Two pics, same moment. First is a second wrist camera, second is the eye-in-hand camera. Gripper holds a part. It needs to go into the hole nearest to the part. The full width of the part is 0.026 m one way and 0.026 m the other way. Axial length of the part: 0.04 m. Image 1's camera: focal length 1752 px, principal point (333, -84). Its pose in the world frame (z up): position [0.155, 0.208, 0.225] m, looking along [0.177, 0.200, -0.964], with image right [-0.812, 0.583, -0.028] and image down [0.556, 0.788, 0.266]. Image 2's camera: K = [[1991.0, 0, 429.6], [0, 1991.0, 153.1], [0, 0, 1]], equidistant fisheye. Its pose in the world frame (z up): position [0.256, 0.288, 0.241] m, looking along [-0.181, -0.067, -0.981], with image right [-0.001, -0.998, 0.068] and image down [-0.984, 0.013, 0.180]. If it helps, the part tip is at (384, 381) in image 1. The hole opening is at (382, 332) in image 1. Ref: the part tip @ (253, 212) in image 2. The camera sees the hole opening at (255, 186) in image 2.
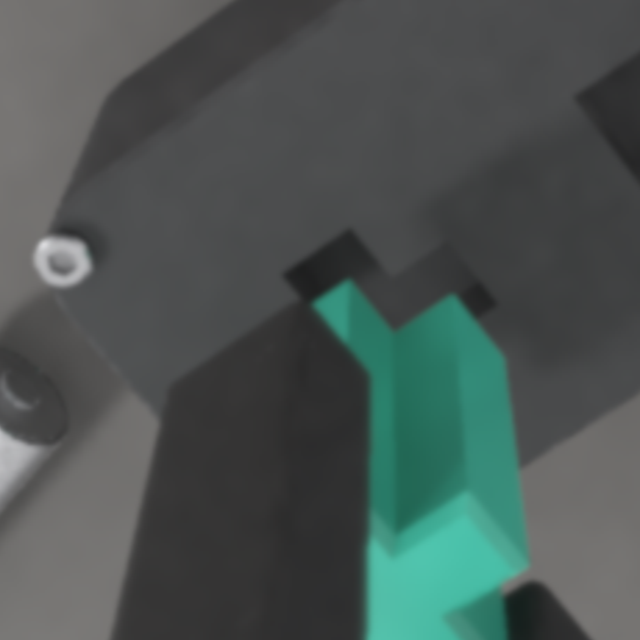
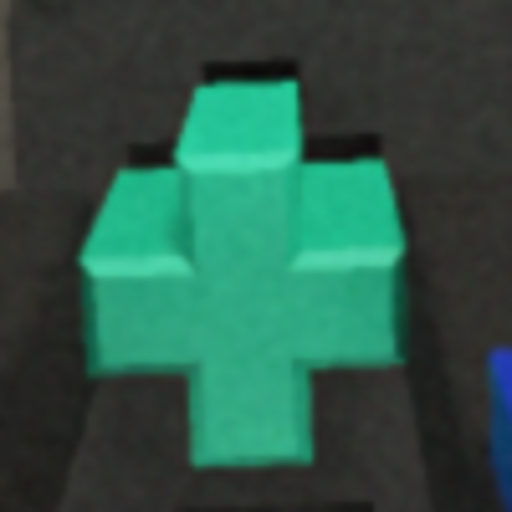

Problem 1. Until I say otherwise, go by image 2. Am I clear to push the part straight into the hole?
Yes. It's lined up and straight, so guide it straight in.
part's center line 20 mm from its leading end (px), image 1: (384, 483)
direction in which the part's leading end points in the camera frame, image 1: [0.03, -0.27, 0.96]
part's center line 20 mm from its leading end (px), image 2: (249, 259)
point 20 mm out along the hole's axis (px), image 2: (251, 228)
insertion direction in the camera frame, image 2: [-0.07, -0.18, 0.98]
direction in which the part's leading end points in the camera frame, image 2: [-0.07, -0.18, 0.98]
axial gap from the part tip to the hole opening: 11.5 mm
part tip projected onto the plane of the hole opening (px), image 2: (255, 189)
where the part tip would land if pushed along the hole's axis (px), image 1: (384, 331)
